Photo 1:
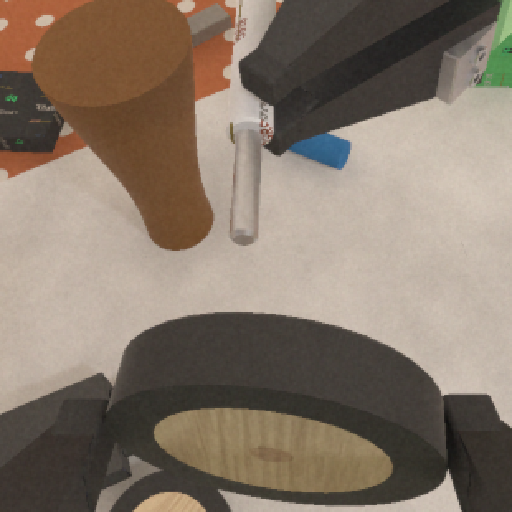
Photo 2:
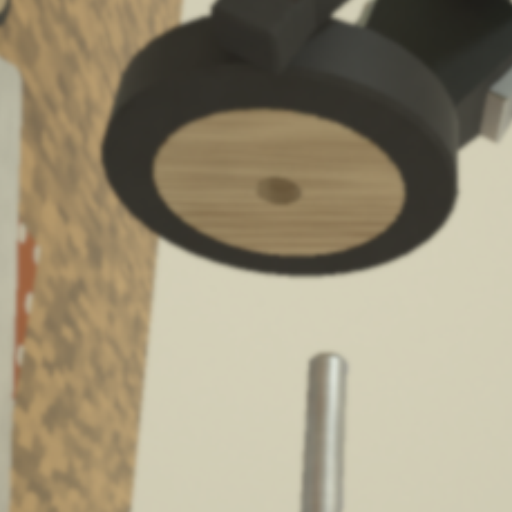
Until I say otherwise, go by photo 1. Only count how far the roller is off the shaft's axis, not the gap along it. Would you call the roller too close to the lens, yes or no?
No

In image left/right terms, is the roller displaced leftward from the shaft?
No

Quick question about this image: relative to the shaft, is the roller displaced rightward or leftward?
It's displaced rightward.

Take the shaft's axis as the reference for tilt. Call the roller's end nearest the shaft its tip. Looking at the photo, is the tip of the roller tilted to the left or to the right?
To the right.

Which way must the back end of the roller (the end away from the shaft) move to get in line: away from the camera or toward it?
Away from the camera

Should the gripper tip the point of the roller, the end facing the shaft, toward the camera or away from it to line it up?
Toward the camera
